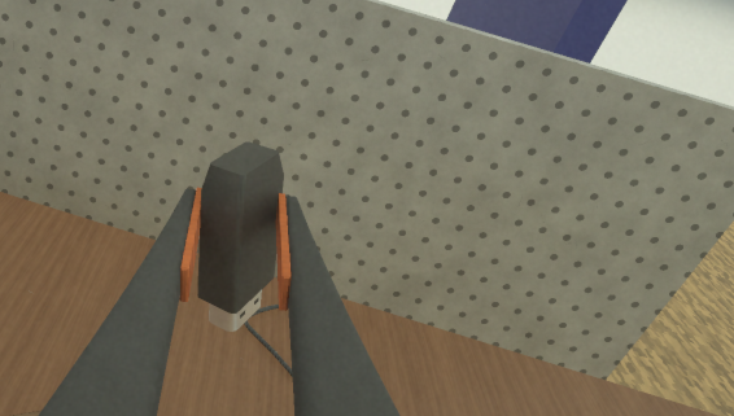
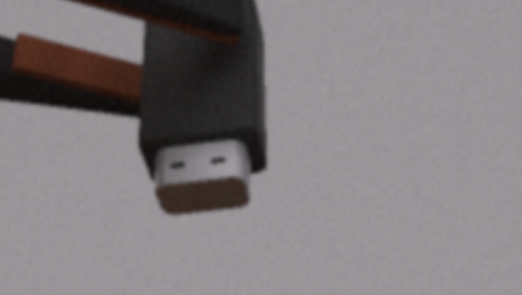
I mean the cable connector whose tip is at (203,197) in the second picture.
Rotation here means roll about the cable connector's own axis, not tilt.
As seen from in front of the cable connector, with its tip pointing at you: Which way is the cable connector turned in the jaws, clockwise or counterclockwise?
counterclockwise

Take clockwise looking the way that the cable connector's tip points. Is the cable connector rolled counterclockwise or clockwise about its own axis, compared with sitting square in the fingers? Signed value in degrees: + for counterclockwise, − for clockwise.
-31

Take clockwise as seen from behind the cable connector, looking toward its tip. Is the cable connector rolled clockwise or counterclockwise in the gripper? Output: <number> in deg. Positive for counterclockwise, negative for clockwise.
-31

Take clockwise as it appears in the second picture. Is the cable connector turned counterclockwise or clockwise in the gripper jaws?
counterclockwise
